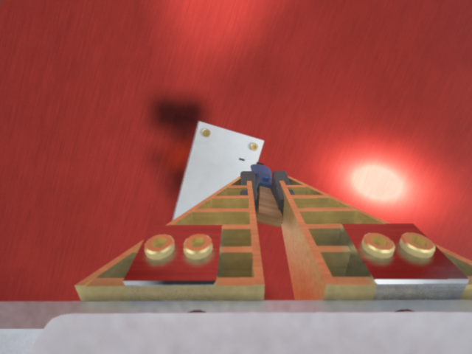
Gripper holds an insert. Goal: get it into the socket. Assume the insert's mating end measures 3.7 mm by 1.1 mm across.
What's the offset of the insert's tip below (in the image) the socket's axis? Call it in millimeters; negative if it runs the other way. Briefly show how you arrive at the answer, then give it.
Leading end at [259, 163], socket at [241, 159]
Gap along the axis ≈ 29.8 mm
Pushed straight in, it lands at [245, 154]
Its miss has a component of 4.5 px up in the image
Scale that way ≈ 1.56 px/mm
Offset = 4.5 / 1.56 = 2.9 mm
Answer: -2.9

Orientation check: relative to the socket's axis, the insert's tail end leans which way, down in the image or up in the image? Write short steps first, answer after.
Leading end at [259, 163]
30 mm back along its center line: [264, 193]
If it were straight, that would be at [282, 176]
The difference has a component of 16.4 px down in the image
At about 2.37 px/mm, that's 16.4 / 2.37 = 6.9 mm
Its tail end leans asin(6.9 / 30) = 13° that way, so its leading end points up in the image
Answer: down

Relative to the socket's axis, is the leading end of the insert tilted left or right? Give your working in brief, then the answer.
Leading end at [259, 163]
30 mm back along its center line: [264, 193]
If it were straight, that would be at [282, 176]
The difference has a component of 15.5 px left
At about 2.33 px/mm, that's 15.5 / 2.33 = 6.7 mm
Its tail end leans asin(6.7 / 30) = 13° that way, so its leading end points right
Answer: right

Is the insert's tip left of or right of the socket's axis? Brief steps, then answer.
Leading end at [259, 163], socket at [241, 159]
Gap along the axis ≈ 29.8 mm
Pushed straight in, it lands at [245, 154]
Its miss has a component of 3.6 px right
Scale that way ≈ 1.54 px/mm
Offset = 3.6 / 1.54 = 2.3 mm
Answer: right
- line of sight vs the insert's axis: 24 degrees
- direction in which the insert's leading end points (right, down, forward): [0.00, -0.44, 0.90]
